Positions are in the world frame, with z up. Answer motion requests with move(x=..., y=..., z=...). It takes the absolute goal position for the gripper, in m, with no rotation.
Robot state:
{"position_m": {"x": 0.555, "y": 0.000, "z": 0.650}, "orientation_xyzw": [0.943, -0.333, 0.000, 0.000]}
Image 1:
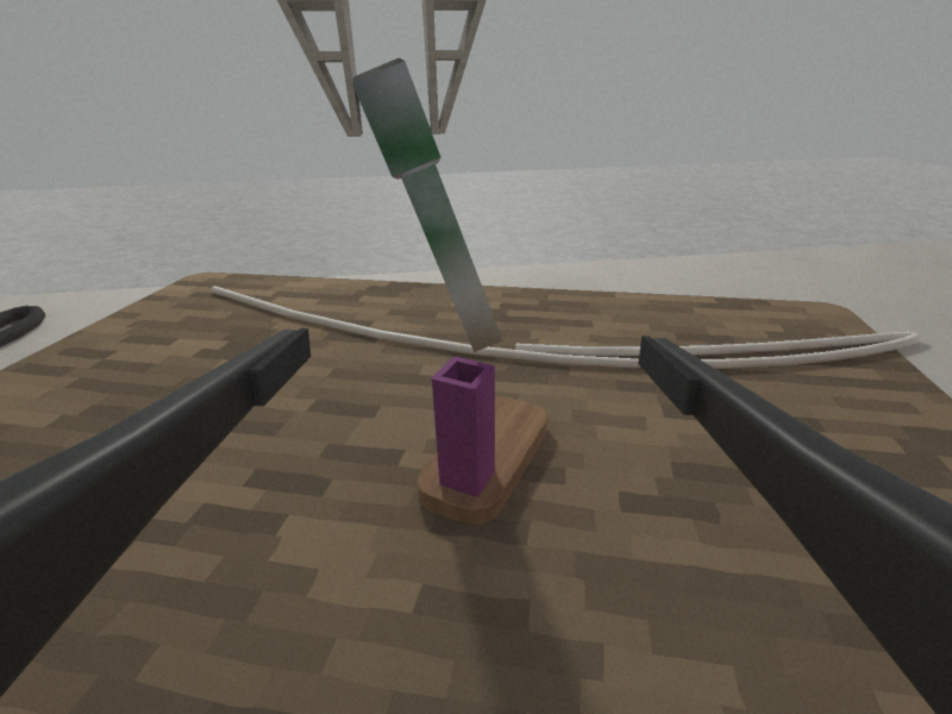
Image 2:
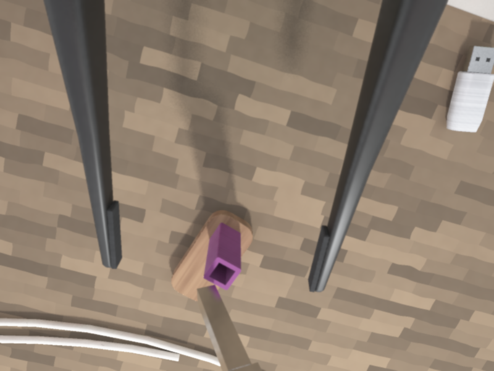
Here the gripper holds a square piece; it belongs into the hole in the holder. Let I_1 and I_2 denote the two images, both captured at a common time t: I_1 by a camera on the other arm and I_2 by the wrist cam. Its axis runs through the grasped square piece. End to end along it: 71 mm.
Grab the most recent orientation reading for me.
[0.943, -0.333, 0.000, 0.000]

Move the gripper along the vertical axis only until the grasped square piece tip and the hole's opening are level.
move(x=0.555, y=0.000, z=0.645)

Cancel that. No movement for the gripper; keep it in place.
move(x=0.555, y=0.000, z=0.650)
